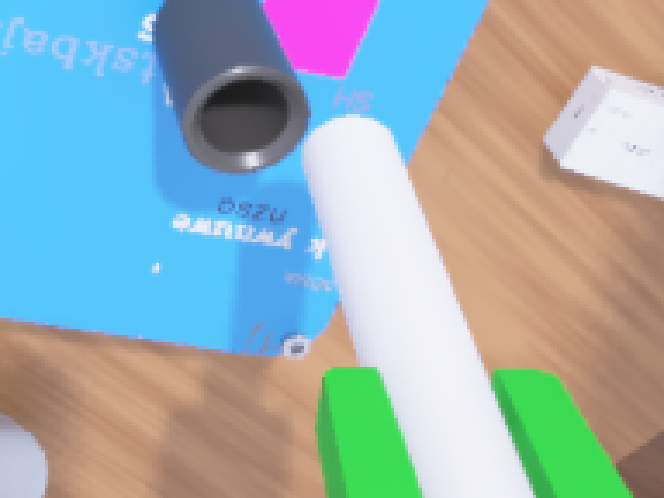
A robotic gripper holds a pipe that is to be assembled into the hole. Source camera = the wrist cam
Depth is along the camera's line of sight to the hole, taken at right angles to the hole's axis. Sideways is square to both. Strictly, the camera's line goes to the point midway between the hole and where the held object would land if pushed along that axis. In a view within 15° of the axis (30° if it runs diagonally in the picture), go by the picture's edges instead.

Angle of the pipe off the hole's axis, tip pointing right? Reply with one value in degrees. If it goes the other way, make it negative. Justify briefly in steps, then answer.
Tip at [348, 153]
50 mm back along its center line: [450, 455]
If it were straight, that would be at [494, 442]
The difference has a component of 45.7 px left
At about 9.45 px/mm, that's 45.7 / 9.45 = 4.8 mm
Its tail end leans asin(4.8 / 50) = 6° that way, so its tip points right
Answer: 6
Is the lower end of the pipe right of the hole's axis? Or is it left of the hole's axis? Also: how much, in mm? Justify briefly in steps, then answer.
Tip at [348, 153], hole at [246, 123]
Gap along the axis ≈ 8.2 mm
Pushed straight in, it lands at [331, 119]
Its miss has a component of 78.1 px right
Scale that way ≈ 6.81 px/mm
Offset = 78.1 / 6.81 = 11.5 mm
Answer: 11.5 mm right
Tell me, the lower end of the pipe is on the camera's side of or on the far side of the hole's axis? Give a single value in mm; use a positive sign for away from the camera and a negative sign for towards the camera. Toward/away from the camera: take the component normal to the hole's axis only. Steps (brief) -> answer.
Tip at [348, 153], hole at [246, 123]
Gap along the axis ≈ 8.2 mm
Pushed straight in, it lands at [331, 119]
Its miss has a component of 29.8 px away from the camera
Scale that way ≈ 5.39 px/mm
Offset = 29.8 / 5.39 = 5.5 mm
Answer: 5.5
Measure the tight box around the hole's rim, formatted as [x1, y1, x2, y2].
[201, 84, 292, 160]
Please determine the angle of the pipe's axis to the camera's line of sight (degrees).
41
